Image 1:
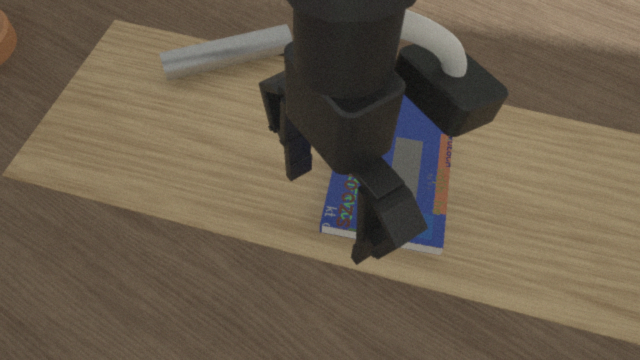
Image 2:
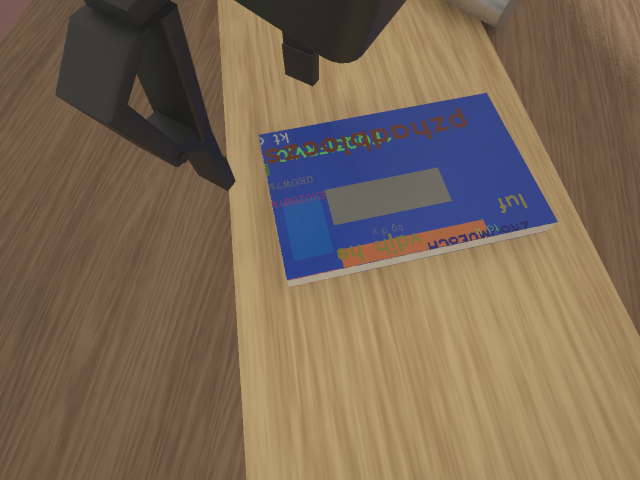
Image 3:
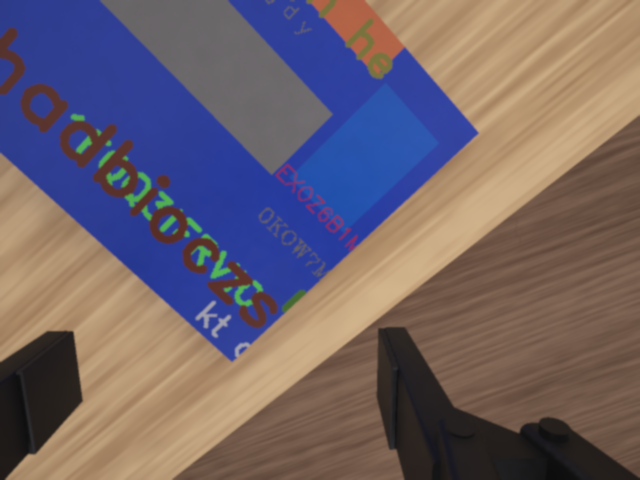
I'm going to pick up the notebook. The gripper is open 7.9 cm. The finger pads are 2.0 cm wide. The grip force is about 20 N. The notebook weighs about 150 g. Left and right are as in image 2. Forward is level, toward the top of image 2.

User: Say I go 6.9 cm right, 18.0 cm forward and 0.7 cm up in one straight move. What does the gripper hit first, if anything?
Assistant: Nothing
